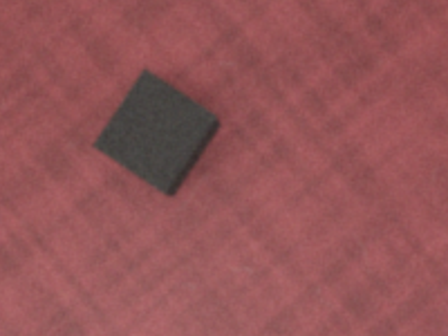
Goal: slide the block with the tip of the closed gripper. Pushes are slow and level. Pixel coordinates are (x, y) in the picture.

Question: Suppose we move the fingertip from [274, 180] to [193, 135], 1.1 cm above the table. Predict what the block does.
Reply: It slides, and turns counterclockwise by about 25° (seen from above).
